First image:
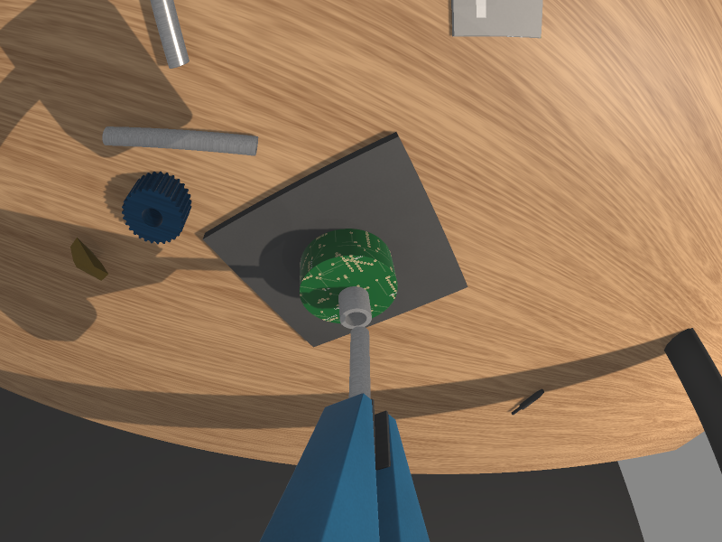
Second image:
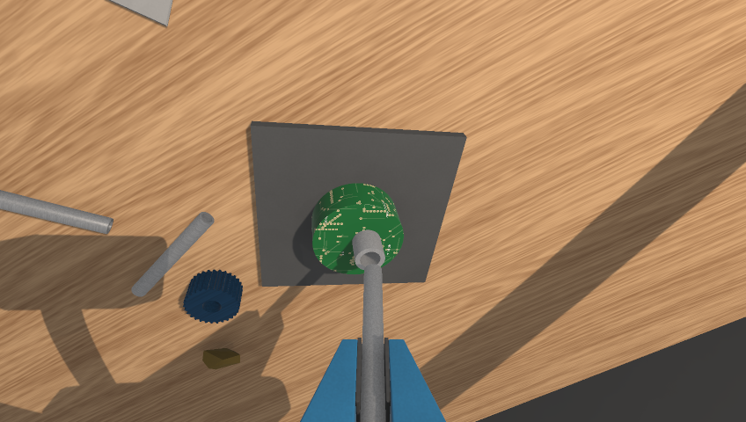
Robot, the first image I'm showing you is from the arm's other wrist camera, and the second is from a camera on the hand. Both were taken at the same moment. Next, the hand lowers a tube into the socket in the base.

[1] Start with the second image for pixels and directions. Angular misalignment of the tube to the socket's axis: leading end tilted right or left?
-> right

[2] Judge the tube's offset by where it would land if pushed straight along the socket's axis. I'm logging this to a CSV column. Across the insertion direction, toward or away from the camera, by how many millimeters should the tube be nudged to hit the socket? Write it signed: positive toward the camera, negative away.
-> -1.2
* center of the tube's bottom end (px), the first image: [359, 332]
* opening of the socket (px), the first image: [355, 319]
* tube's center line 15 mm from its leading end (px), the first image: [359, 360]
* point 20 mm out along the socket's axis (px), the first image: [360, 358]
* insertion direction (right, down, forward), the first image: [-0.09, -0.69, 0.72]
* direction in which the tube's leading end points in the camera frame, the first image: [0.00, -0.60, 0.80]
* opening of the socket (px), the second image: [370, 259]
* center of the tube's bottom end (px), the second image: [373, 270]
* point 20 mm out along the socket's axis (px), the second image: [377, 293]
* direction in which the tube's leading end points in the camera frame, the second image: [0.00, -0.60, 0.80]
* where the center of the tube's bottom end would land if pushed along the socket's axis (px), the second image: [370, 257]
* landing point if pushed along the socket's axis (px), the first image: [358, 318]
